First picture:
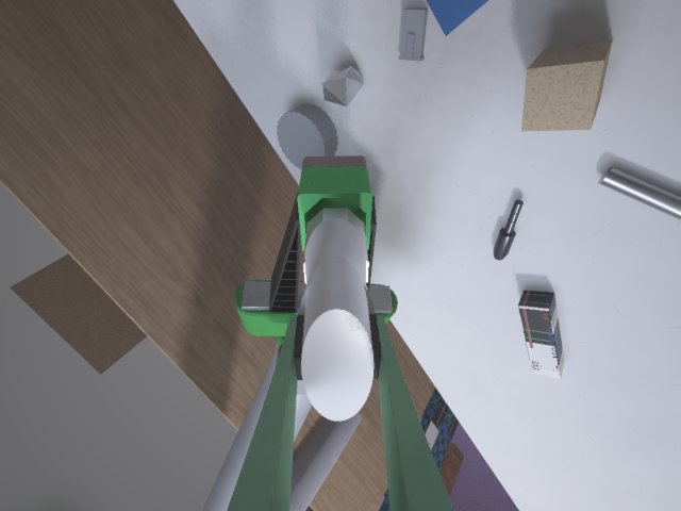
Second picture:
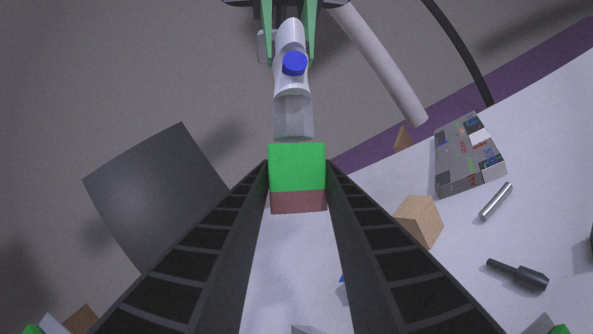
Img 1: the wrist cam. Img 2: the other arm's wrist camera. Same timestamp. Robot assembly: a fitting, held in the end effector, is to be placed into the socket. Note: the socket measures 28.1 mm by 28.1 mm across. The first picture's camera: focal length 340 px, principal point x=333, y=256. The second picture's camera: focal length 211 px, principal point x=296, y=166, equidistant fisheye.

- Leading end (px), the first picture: x=335, y=230
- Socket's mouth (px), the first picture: x=335, y=224
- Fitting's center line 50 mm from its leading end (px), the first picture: x=336, y=316
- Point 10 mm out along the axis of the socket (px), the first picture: x=335, y=237
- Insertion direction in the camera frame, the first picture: [0.00, -0.64, 0.77]
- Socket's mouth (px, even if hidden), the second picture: x=293, y=146
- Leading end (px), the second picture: x=293, y=139
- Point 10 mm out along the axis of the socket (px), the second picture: x=293, y=131
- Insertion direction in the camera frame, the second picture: [0.05, 1.00, -0.02]
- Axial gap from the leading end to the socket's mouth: 5 mm
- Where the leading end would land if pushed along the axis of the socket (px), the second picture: x=293, y=146
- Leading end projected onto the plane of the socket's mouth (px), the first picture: x=335, y=224
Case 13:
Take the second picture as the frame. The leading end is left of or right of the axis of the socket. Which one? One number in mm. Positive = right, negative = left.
0
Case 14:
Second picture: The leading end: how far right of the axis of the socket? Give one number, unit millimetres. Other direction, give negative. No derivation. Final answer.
0
